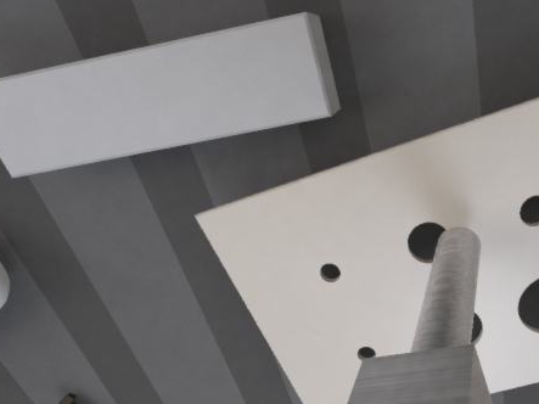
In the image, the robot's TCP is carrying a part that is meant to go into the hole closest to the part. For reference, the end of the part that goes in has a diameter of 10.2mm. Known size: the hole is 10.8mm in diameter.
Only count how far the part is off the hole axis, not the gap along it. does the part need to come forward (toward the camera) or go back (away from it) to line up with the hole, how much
back, 0.8 mm
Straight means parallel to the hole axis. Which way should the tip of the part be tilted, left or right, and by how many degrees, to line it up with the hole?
Left, 11 degrees
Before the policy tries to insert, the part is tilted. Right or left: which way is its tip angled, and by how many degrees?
Right, 11 degrees
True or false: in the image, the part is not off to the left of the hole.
True
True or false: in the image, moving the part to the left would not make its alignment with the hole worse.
True
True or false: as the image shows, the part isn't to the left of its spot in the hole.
True
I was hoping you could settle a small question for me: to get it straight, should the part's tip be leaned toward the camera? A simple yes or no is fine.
No
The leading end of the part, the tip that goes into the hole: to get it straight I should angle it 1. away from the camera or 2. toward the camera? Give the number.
1
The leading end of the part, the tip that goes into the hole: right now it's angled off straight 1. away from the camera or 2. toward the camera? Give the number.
2
